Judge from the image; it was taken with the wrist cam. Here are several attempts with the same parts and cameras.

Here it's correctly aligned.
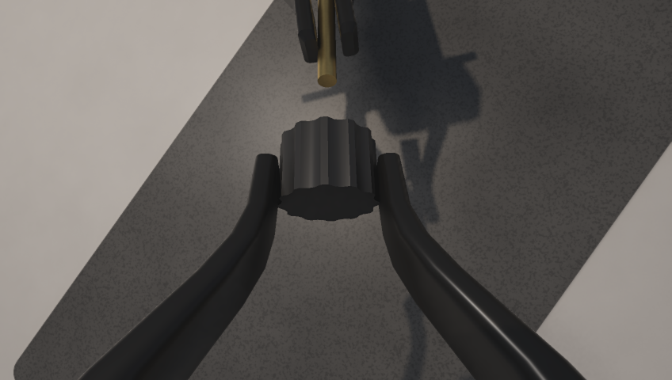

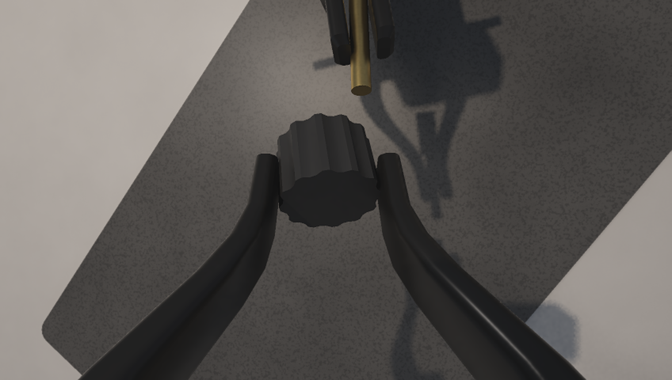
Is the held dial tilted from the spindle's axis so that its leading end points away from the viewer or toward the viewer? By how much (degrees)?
Away, 20.0 deg

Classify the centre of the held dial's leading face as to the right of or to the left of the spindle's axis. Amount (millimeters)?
Left, 11.0 mm
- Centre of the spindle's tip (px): (361, 90)

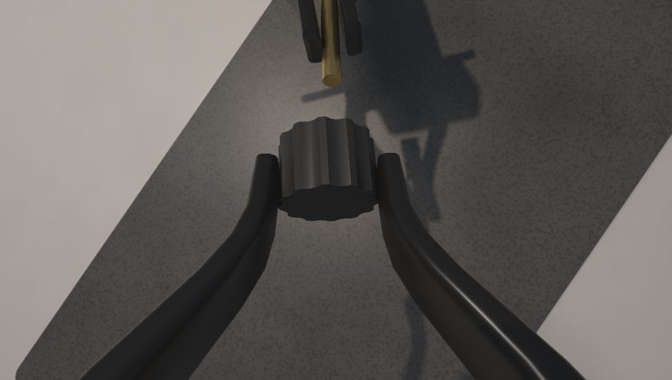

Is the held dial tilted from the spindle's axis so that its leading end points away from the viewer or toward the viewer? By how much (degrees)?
Away, 0.1 deg

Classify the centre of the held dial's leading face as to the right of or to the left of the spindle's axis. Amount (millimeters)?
Left, 2.4 mm
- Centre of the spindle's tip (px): (332, 80)

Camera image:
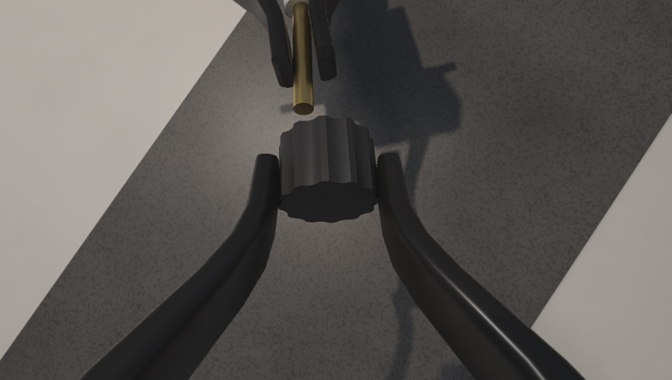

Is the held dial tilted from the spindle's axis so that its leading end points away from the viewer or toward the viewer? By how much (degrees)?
Away, 3.0 deg

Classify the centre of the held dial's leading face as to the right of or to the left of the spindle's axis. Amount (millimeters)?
Right, 5.8 mm
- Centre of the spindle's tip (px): (303, 109)

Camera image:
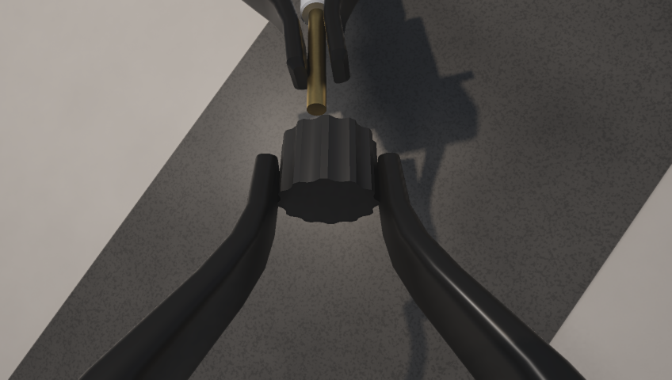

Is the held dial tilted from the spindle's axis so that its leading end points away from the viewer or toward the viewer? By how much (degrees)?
Away, 3.0 deg

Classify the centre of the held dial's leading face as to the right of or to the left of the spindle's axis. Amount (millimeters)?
Right, 3.5 mm
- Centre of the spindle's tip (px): (316, 109)

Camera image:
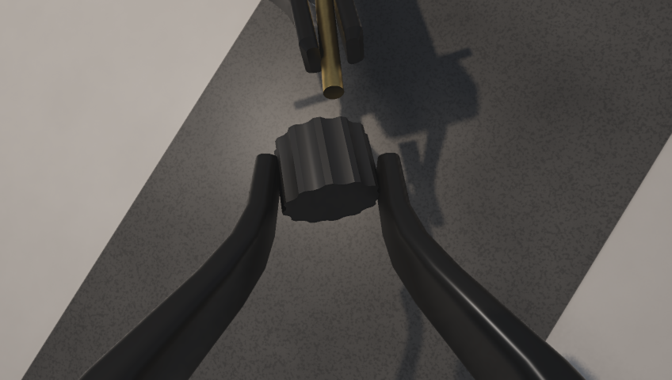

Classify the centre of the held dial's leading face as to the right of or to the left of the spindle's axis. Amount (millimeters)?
Left, 4.6 mm
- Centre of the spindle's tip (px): (333, 92)

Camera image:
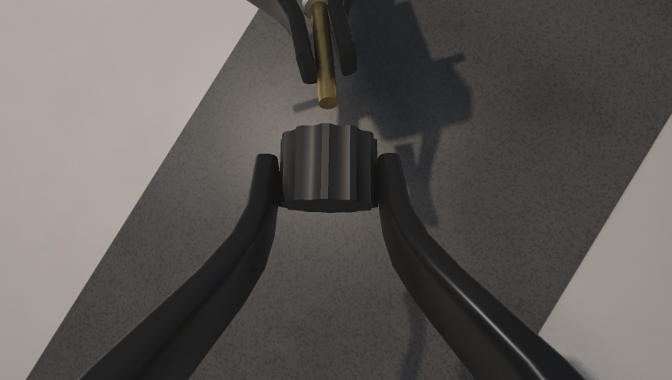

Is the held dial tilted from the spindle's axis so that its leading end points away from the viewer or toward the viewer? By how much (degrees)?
Toward, 12.4 deg

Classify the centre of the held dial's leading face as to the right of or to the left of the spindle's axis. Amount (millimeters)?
Left, 0.9 mm
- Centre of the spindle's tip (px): (328, 103)

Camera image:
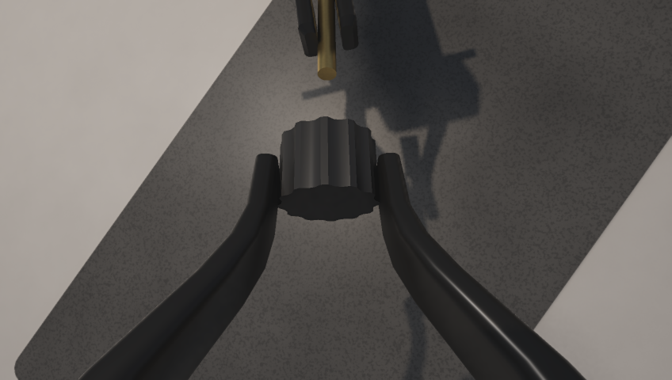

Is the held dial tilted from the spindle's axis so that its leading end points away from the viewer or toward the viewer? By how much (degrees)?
0.0 deg

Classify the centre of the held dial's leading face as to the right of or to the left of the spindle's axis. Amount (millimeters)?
0.0 mm
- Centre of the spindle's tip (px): (327, 74)
